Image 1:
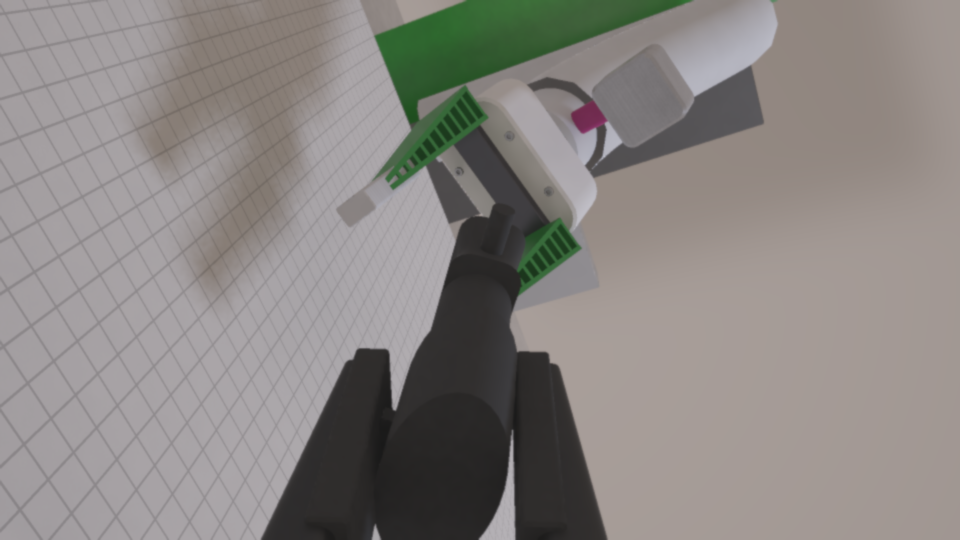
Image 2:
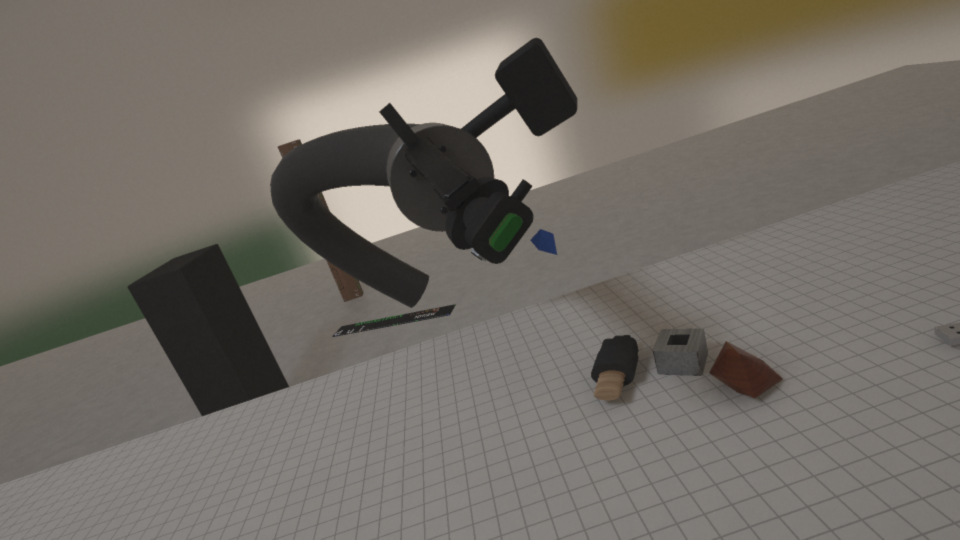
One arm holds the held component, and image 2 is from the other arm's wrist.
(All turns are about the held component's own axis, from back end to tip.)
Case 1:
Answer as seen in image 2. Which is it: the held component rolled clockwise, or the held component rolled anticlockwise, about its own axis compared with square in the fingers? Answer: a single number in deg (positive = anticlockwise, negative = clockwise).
14.6

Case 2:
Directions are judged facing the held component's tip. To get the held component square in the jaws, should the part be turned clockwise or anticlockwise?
Clockwise
